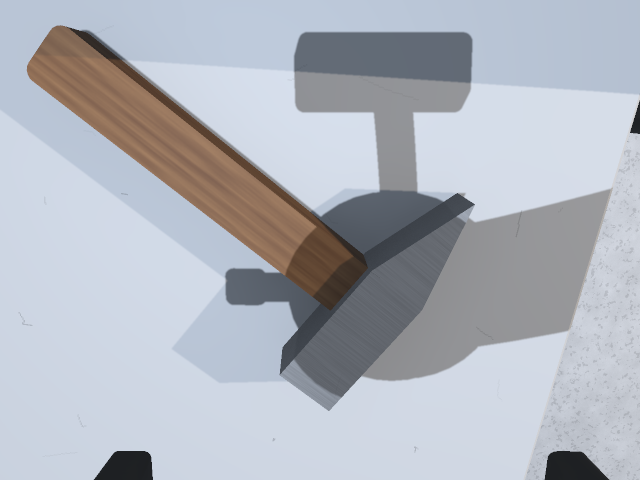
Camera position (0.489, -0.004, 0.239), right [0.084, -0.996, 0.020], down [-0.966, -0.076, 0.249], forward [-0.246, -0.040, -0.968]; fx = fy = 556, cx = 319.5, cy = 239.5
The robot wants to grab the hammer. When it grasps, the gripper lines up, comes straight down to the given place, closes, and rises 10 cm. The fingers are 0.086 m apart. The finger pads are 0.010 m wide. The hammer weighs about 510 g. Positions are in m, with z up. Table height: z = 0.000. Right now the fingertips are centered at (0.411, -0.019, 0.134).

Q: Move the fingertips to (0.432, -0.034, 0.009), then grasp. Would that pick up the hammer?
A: No.

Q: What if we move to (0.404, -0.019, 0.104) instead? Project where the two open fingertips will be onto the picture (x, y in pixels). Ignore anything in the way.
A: (182, 420) and (495, 420)

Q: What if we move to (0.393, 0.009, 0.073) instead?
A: (114, 392) and (374, 393)

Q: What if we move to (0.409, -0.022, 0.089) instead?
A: (203, 378) and (490, 380)
